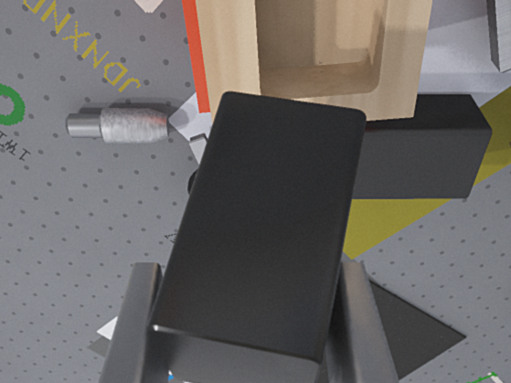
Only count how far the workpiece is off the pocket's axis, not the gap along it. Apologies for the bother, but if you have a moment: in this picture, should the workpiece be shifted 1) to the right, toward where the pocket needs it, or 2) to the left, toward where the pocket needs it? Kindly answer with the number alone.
1
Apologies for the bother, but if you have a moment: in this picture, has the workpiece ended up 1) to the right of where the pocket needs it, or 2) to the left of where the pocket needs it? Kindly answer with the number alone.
2
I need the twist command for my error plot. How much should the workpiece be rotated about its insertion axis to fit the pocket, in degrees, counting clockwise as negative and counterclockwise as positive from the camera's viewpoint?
4.3°
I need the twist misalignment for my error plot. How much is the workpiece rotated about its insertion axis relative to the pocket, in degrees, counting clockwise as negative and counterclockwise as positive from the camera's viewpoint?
-4.3°
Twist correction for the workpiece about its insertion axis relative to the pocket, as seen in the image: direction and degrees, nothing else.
counterclockwise 4.3°
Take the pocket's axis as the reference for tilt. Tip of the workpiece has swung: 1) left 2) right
2
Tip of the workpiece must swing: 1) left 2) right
1
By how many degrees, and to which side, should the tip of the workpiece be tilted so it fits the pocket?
17.6° to the left
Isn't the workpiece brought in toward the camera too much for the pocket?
No
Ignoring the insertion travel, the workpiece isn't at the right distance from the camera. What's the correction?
Bring it closer to the camera.
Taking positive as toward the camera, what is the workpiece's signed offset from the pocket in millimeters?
-10.8 mm
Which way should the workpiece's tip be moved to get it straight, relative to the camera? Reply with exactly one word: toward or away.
away
